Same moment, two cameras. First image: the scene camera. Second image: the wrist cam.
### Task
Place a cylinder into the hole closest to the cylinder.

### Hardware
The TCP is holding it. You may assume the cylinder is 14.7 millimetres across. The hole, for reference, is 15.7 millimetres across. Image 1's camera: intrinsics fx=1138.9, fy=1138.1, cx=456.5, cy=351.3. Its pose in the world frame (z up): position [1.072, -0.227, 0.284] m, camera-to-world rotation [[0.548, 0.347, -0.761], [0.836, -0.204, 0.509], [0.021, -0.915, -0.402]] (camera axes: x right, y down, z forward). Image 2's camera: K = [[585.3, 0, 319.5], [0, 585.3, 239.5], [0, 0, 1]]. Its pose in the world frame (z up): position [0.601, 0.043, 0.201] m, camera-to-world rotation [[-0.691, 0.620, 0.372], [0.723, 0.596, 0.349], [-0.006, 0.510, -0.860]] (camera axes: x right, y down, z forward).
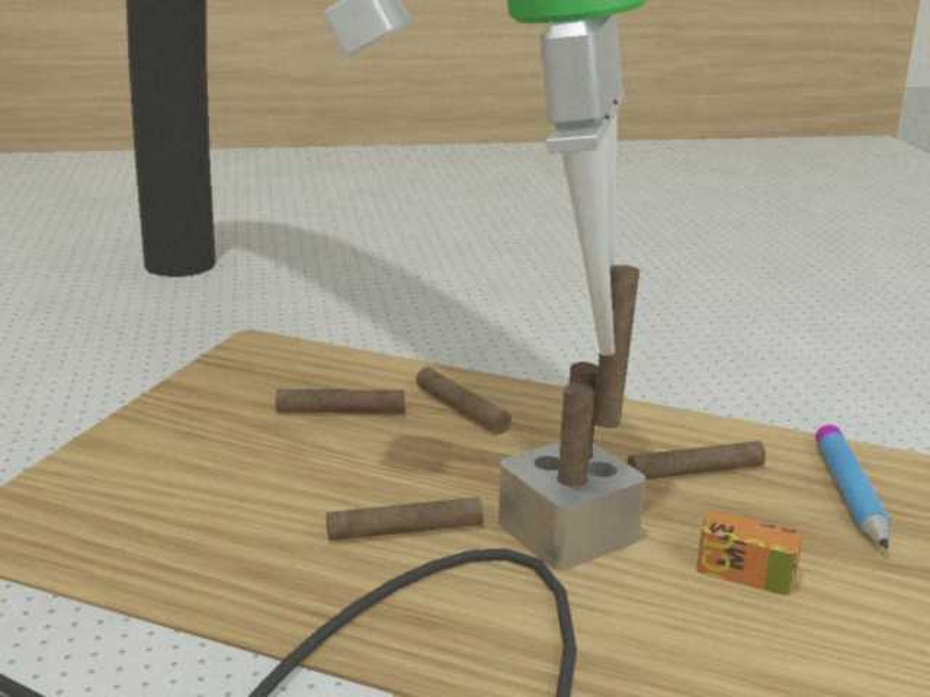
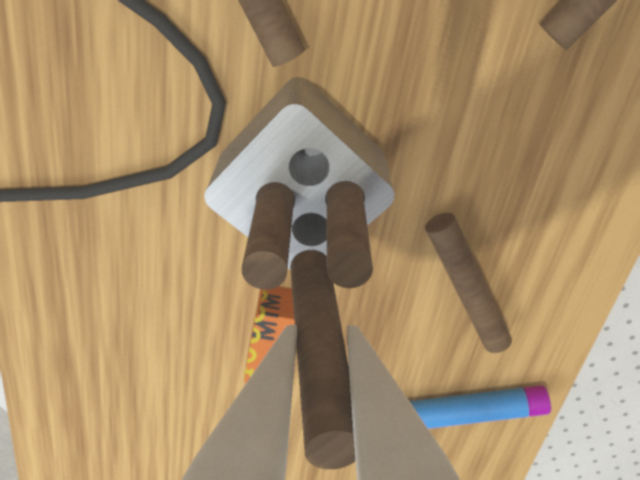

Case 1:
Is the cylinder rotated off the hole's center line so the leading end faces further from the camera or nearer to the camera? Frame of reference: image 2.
nearer
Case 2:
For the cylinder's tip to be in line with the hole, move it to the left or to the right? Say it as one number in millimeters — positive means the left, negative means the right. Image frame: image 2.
0.1
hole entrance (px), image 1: (601, 469)
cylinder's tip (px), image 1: (605, 422)
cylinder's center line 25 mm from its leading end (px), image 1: (611, 376)
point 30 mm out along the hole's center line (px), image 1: (606, 417)
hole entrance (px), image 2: (311, 229)
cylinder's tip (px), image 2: (310, 266)
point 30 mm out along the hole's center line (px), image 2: (309, 271)
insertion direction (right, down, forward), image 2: [0.01, -0.51, 0.86]
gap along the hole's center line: 26.8 mm
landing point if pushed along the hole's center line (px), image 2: (311, 229)
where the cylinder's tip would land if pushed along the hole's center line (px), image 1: (601, 469)
